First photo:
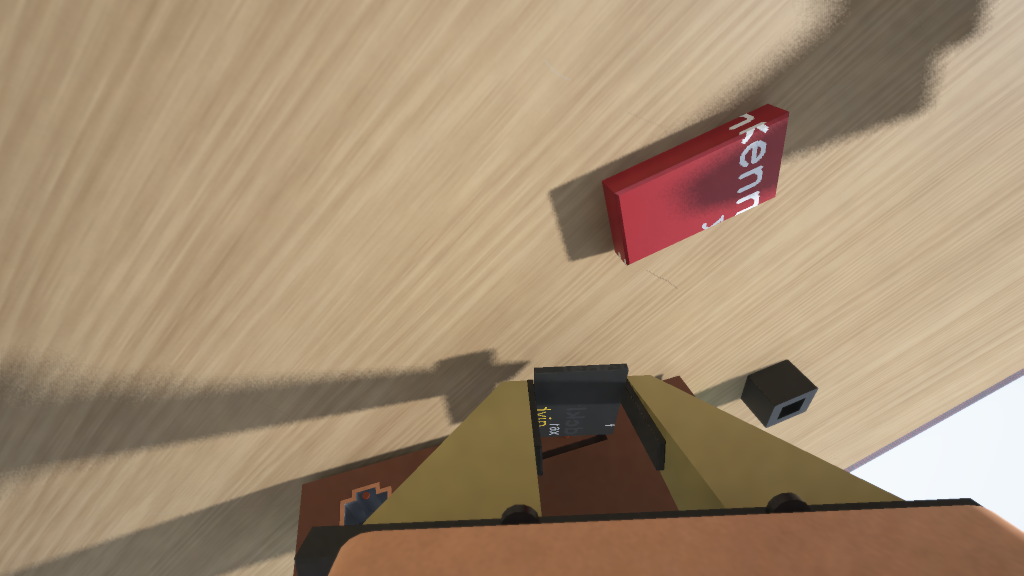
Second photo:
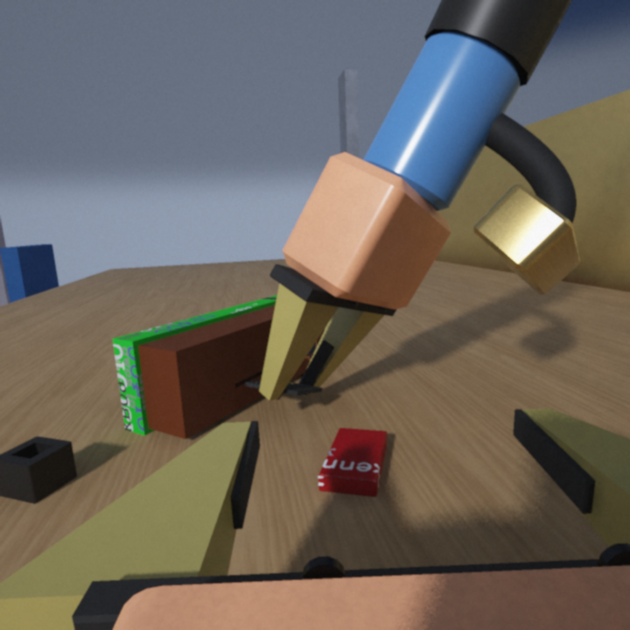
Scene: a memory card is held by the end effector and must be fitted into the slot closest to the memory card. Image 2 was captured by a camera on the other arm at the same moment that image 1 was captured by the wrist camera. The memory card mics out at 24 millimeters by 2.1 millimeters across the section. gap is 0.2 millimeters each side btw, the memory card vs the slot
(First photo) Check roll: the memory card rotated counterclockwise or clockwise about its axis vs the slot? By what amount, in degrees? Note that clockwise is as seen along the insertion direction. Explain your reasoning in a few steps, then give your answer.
Across its leading end, its midline runs from (534, 434) to (611, 431)
Matched to the slot, that would run from (536, 444) to (608, 422)
So it's rolled about 15° clockwise
Answer: 15° clockwise
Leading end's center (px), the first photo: (573, 432)
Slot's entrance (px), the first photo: (571, 446)
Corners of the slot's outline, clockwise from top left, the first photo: (533, 454), (604, 432), (607, 439), (536, 461)
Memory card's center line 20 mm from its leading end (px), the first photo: (577, 395)
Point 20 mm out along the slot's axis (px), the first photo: (575, 411)
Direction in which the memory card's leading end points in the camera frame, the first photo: [0.04, 0.75, 0.66]
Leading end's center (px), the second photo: (259, 382)
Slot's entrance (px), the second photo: (250, 378)
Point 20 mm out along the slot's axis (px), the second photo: (280, 384)
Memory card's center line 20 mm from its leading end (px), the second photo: (290, 388)
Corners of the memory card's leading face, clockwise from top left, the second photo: (245, 381), (273, 379), (272, 382), (244, 385)
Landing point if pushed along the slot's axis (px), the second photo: (249, 380)
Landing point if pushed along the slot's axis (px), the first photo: (571, 443)
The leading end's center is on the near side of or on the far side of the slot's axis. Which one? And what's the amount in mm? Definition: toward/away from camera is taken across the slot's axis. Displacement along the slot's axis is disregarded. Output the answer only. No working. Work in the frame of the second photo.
0.2 mm to the near side
